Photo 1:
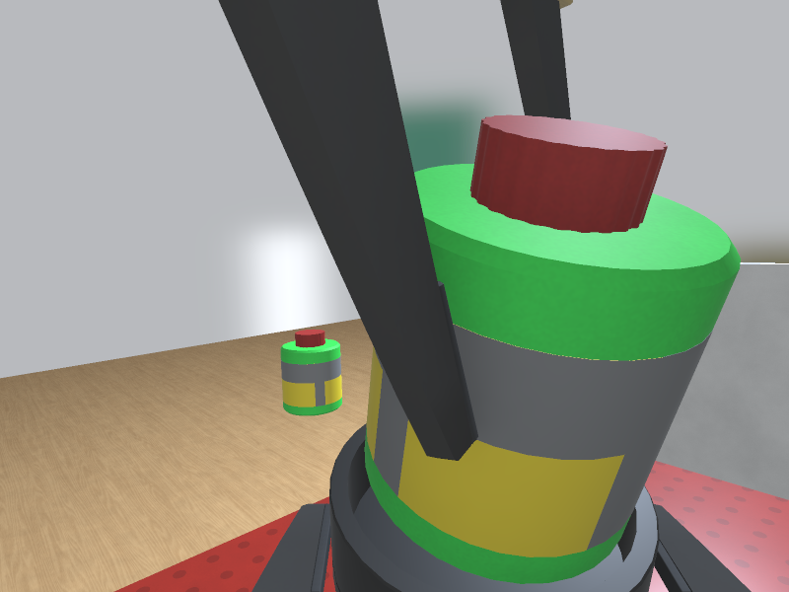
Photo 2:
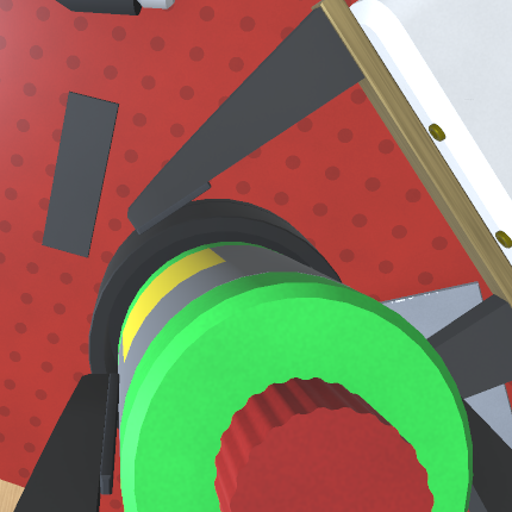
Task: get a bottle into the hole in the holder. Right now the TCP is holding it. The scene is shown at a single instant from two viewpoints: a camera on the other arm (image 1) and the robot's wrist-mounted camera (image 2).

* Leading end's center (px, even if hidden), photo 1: [490, 464]
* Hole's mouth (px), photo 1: [485, 476]
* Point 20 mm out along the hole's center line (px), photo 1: [490, 400]
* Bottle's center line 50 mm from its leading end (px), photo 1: [538, 262]
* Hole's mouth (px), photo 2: [224, 349]
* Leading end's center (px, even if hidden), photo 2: [229, 352]
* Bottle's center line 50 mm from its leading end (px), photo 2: [284, 438]
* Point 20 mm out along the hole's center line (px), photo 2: [234, 387]
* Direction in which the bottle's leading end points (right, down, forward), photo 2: [-0.08, 0.06, 0.99]
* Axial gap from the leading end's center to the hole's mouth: 5 mm
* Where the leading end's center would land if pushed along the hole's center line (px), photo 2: [227, 345]
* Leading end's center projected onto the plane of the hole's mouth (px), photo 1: [488, 480]

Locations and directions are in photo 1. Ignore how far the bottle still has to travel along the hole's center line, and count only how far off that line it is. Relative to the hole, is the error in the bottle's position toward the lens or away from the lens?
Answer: Toward the lens

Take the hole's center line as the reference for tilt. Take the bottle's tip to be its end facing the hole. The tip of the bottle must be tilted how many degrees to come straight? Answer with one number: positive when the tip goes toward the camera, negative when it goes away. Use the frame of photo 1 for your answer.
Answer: +6.7°

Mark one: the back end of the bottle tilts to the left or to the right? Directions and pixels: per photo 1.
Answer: right
